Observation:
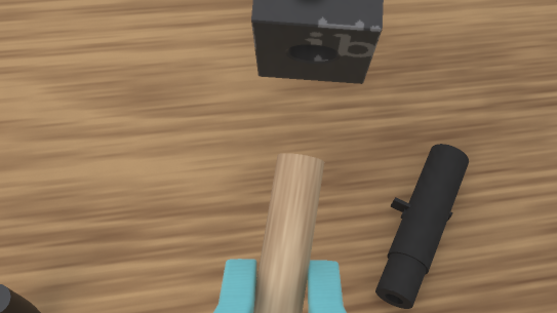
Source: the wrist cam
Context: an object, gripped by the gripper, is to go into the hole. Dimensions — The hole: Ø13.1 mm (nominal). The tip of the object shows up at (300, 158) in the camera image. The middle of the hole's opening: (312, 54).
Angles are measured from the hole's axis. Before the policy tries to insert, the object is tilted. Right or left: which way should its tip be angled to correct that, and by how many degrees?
Left, 5 degrees
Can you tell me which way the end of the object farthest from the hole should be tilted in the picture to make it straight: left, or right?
Right
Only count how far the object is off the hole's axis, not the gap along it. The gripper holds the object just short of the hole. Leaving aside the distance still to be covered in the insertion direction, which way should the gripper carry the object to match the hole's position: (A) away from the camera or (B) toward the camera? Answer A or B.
A
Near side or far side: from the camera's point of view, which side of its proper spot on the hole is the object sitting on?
Near side
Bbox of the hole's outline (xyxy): [287, 45, 338, 63]
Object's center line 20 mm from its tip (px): (287, 245)
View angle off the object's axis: 80°
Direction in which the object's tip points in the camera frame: [0.16, -0.96, 0.25]
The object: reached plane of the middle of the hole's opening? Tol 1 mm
No
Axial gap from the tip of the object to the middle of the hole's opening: 29.1 mm
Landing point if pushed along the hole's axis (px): (309, 41)
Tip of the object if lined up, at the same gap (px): (305, 166)
